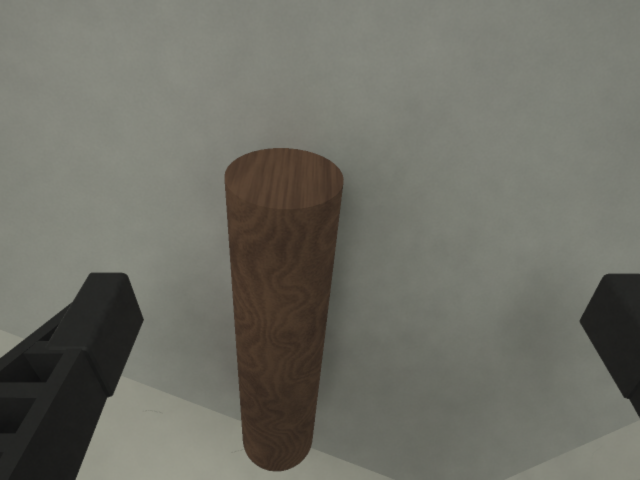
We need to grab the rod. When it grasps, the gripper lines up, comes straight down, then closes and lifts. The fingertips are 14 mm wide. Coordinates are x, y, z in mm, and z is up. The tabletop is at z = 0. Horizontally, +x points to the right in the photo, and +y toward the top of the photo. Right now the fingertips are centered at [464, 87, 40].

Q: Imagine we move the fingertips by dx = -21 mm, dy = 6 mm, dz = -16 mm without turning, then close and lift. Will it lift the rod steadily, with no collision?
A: No.

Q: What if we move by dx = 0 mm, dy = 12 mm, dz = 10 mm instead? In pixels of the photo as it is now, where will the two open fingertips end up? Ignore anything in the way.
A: [106, 290] and [634, 291]

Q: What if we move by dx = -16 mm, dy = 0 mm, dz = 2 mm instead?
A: [67, 301] and [524, 303]

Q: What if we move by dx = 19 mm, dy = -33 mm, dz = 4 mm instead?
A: [228, 392] and [619, 393]

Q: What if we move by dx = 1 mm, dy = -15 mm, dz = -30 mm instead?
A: [184, 262] and [530, 262]
